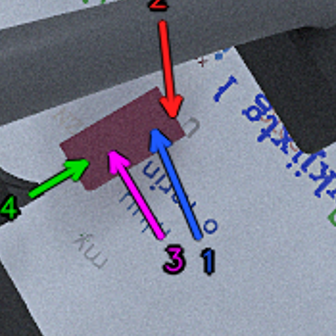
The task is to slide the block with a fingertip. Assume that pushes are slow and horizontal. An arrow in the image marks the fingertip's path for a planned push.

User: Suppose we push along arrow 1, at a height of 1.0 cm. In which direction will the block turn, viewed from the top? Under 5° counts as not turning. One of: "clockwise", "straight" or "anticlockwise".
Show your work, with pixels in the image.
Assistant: The push goes from (198, 236) to (154, 132).
In the image, it goes mostly up.
The center of mass is at (124, 139).
The push's line passes right of the center of mass.
Pushing up, right of the center of mass, turns it counterclockwise.
Answer: anticlockwise
